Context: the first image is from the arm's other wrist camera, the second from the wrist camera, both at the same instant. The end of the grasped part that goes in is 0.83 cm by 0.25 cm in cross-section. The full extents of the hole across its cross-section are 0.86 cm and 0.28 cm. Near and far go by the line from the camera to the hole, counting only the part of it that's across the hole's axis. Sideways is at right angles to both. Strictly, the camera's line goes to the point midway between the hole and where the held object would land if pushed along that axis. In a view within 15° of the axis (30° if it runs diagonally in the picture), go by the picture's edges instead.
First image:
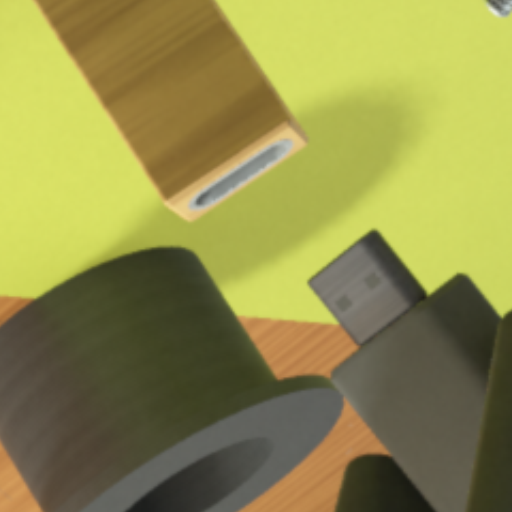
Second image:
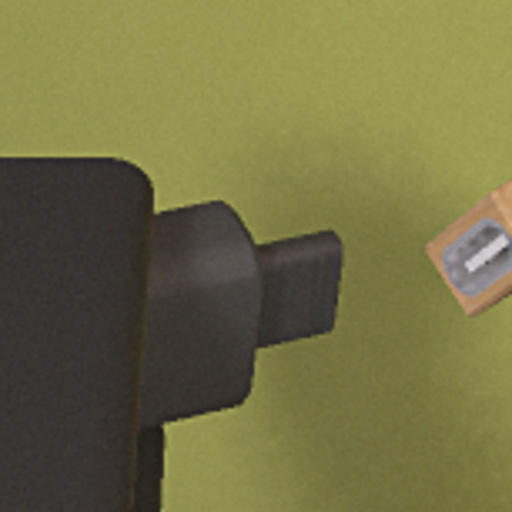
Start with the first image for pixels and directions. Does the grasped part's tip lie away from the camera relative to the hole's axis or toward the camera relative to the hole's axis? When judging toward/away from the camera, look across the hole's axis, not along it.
Away

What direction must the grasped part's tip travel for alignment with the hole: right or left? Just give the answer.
Left

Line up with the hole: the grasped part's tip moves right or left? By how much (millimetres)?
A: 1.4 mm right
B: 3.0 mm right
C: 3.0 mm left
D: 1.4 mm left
C

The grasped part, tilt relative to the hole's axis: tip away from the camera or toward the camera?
Toward

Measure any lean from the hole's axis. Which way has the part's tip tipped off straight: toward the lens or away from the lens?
Toward the lens, by 17°.

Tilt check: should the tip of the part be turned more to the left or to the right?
right

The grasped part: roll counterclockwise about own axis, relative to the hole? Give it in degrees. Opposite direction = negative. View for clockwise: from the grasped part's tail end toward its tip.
34
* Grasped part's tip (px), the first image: [340, 254]
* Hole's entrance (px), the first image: [240, 174]
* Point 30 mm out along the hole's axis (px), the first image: [443, 481]
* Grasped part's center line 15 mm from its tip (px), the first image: [455, 398]
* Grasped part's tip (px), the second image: [333, 280]
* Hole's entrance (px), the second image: [479, 258]
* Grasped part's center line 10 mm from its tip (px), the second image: [194, 311]
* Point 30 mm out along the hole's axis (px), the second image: [122, 477]
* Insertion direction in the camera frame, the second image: [0.76, -0.39, 0.51]
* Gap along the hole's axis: 8.9 mm
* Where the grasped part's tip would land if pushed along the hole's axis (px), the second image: [431, 221]
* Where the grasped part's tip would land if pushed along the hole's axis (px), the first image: [282, 168]

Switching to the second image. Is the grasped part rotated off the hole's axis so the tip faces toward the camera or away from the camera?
Toward

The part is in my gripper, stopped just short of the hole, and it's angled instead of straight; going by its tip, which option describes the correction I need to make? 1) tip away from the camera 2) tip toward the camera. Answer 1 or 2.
1
